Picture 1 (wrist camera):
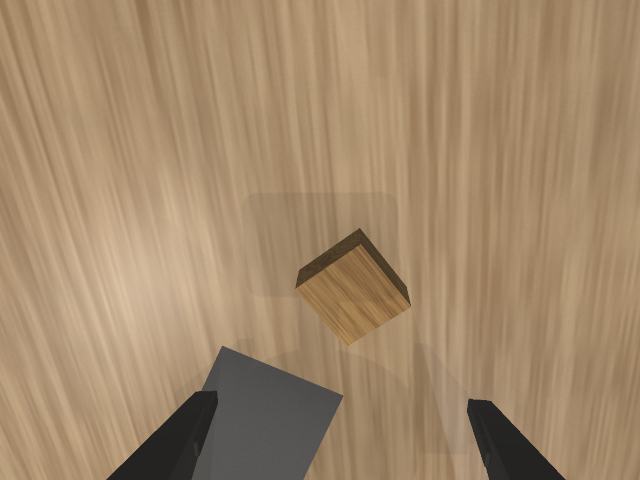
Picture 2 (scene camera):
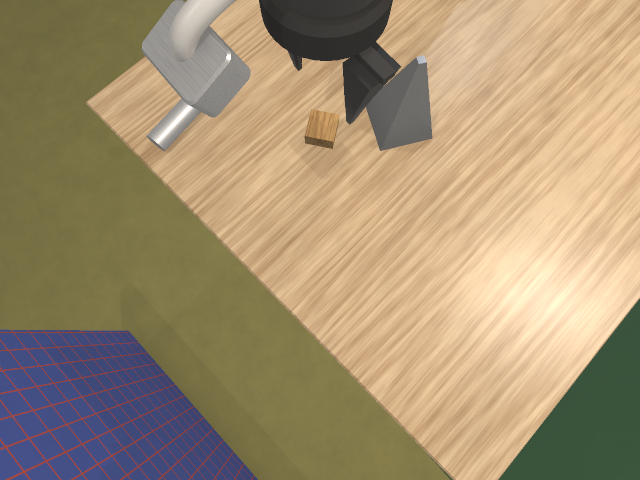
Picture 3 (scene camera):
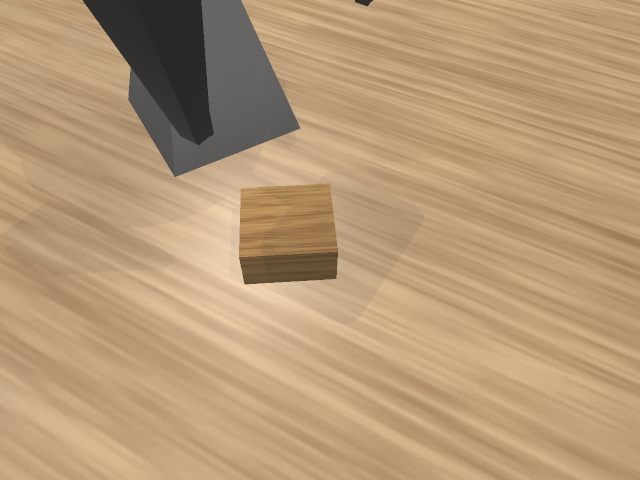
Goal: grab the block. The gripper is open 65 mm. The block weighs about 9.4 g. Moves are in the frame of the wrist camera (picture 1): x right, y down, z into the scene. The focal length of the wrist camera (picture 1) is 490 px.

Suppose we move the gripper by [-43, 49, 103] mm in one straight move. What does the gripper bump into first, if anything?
The solid steel pyramid

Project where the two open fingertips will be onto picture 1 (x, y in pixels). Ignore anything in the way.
[172, 430] and [309, 434]

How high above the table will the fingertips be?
1 mm

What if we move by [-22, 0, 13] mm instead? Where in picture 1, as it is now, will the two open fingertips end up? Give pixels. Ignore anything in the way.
[152, 383] and [376, 390]

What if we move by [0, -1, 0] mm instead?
[217, 391] and [467, 398]

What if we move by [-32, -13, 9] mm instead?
[111, 341] and [342, 347]

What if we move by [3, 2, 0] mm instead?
[227, 405] and [477, 414]

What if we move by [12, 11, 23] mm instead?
[270, 407] and [482, 414]

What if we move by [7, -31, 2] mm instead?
[247, 278] and [493, 283]
